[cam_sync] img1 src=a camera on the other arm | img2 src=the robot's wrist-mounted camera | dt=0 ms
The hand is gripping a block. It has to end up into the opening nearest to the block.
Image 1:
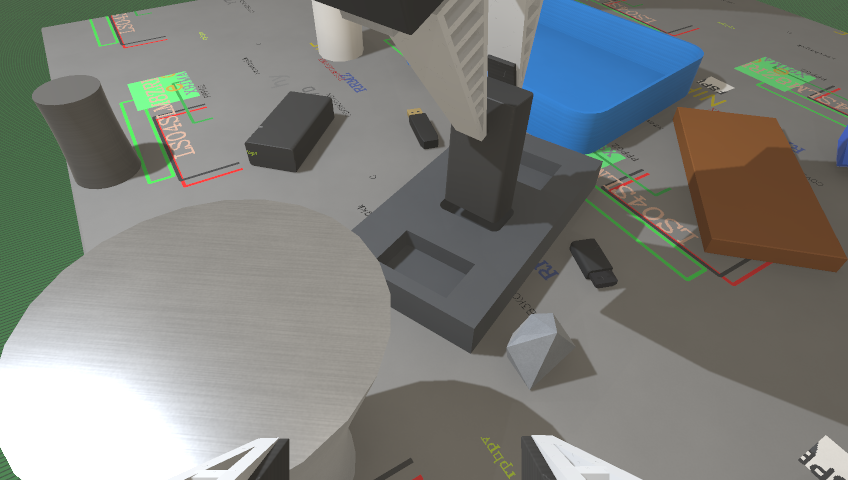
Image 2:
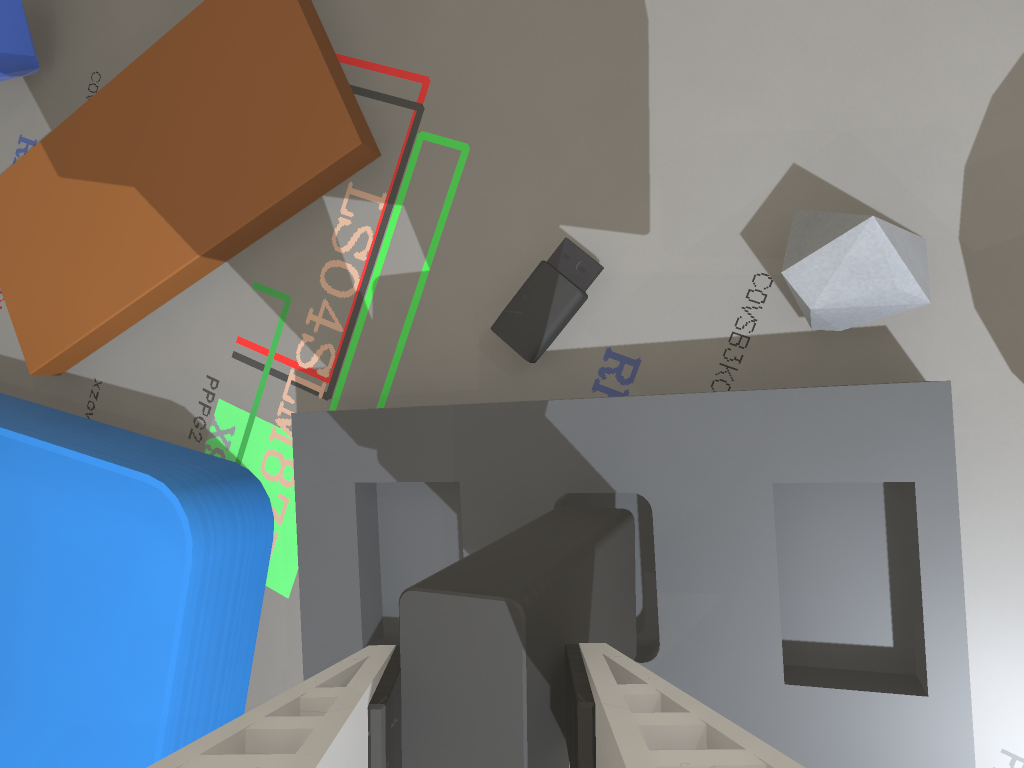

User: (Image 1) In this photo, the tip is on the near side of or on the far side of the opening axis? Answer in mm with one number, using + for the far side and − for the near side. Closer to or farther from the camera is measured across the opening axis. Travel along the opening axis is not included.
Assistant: 3

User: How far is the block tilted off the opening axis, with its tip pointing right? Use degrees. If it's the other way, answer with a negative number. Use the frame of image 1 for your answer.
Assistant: -1

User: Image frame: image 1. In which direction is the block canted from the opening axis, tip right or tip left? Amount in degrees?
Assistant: 1° left

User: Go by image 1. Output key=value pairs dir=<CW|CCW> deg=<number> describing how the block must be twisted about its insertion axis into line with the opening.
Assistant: dir=CCW deg=2

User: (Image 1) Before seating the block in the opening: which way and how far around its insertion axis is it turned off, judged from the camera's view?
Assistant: clockwise 2°

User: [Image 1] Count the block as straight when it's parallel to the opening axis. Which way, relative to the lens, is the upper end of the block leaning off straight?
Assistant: Away from the lens

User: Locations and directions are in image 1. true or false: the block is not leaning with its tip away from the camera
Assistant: true
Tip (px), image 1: (477, 203)
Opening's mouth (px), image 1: (476, 208)
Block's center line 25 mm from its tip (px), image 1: (482, 170)
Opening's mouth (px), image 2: (605, 576)
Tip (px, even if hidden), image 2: (594, 581)
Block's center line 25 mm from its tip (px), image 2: (564, 612)
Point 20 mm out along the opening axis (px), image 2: (587, 599)
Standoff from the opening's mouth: 2 mm
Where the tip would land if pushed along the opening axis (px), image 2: (596, 579)
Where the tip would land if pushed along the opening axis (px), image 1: (477, 205)
